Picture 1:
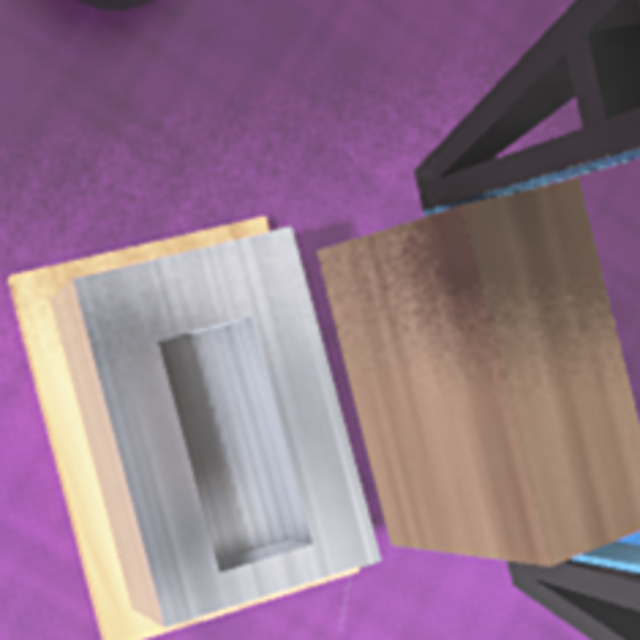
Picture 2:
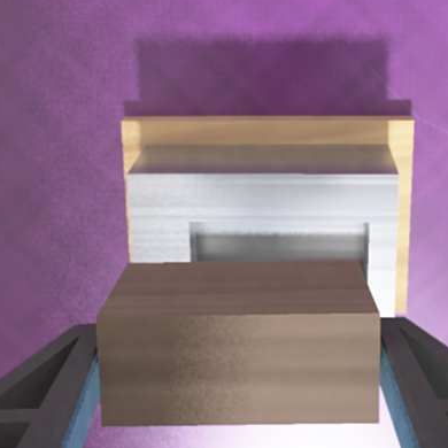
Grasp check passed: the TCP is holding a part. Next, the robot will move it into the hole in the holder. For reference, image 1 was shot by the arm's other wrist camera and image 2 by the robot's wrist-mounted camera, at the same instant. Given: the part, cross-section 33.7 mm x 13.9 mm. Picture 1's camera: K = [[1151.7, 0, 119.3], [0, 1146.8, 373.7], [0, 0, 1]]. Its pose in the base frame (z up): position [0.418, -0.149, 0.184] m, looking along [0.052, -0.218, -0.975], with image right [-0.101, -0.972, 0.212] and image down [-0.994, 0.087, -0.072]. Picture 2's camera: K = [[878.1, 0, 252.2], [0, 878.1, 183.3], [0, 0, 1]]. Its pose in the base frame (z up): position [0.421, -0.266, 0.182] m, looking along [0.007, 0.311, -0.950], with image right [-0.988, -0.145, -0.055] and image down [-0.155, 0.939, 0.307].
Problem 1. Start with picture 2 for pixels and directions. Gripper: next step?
Swing the part's tail end 8.4° farther from the camera, pivoting on its leading end. Shift the part 5.0 mm right and 8.1 mm farther from the camera. Then slide it straight in.

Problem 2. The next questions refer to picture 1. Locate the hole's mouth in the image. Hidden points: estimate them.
(235, 443)

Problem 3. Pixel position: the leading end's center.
(405, 383)

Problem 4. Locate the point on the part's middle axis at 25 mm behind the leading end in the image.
(564, 368)

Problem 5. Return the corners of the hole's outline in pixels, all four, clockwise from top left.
(157, 340), (251, 316), (313, 544), (219, 573)

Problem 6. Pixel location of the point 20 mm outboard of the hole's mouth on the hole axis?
(284, 440)

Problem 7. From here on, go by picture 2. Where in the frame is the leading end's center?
(243, 306)

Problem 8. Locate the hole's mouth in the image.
(278, 257)

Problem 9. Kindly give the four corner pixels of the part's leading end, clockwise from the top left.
(127, 262), (357, 259), (357, 350), (131, 353)

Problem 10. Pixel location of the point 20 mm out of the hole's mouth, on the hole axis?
(275, 302)

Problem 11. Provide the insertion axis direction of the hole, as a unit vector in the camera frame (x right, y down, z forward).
[0.05, -0.31, 0.95]

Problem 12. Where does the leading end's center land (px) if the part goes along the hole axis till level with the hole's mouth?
(256, 215)

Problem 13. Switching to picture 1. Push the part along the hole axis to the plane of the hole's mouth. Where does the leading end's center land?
(282, 400)
